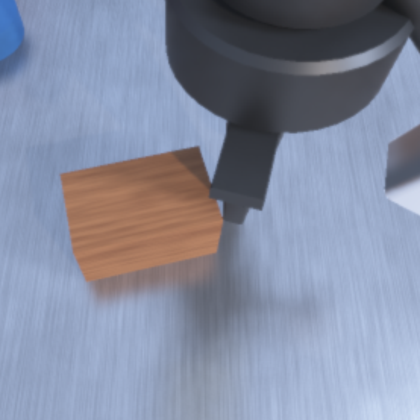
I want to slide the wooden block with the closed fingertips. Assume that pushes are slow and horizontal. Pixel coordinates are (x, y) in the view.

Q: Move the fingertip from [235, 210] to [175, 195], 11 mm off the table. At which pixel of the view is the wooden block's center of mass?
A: [141, 214]

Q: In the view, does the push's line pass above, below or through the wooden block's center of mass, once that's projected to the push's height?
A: Above it

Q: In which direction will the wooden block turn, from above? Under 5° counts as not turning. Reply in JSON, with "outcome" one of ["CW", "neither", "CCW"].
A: {"outcome": "CCW"}
